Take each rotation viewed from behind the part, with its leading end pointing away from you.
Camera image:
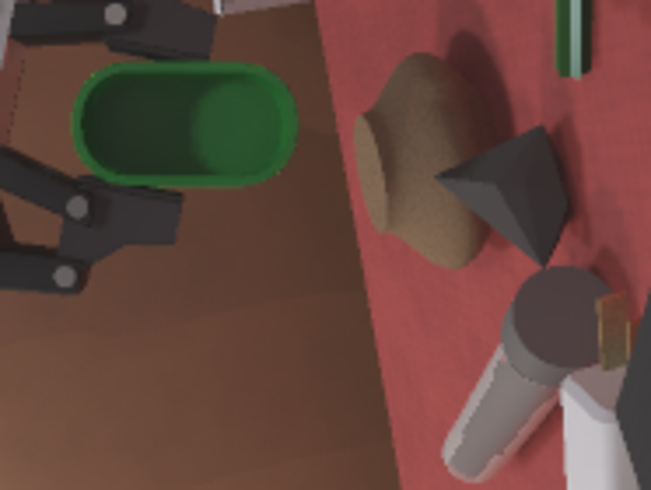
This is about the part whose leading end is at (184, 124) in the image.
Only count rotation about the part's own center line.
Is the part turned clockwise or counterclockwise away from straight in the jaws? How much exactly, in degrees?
clockwise, 11°
